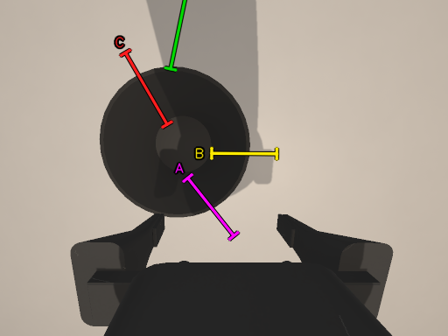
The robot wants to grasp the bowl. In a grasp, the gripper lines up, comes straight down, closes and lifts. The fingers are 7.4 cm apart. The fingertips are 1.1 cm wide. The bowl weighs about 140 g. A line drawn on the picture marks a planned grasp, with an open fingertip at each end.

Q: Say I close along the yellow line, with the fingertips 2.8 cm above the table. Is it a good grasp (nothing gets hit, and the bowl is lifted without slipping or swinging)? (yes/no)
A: no
